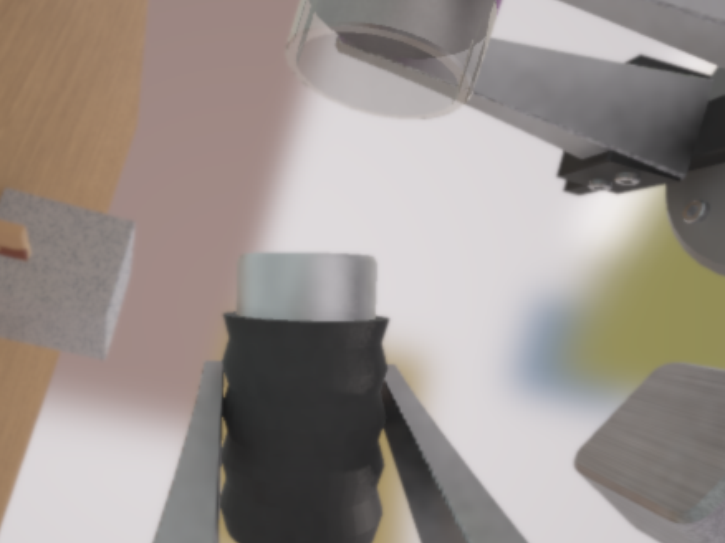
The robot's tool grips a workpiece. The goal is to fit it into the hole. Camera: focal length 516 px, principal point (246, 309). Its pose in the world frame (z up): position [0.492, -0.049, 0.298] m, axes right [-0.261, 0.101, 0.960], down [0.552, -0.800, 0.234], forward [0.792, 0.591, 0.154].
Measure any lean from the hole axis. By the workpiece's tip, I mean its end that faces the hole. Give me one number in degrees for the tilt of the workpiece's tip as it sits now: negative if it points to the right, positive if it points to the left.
+16°
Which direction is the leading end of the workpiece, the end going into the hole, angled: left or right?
left
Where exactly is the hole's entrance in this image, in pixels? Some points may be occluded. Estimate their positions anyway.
(374, 79)
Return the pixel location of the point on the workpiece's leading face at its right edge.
(373, 257)
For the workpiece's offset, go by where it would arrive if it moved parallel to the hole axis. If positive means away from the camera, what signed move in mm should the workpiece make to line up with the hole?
-8.1 mm
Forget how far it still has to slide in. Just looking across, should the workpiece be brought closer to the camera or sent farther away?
closer
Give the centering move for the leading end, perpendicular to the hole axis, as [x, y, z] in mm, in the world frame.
[-6.5, -5.4, 0.2]
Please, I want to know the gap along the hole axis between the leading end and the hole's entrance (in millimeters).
31.1
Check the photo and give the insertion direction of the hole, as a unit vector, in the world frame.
[-0.64, 0.77, 0.05]
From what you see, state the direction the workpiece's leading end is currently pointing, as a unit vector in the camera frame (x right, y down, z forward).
[0.02, -1.00, -0.06]
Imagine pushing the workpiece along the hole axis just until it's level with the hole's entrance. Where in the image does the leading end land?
(356, 95)
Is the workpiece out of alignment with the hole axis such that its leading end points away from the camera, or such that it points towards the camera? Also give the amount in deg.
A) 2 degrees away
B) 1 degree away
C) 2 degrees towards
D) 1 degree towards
C
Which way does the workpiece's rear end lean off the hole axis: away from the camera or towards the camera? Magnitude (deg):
2 degrees away
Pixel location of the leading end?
(306, 256)
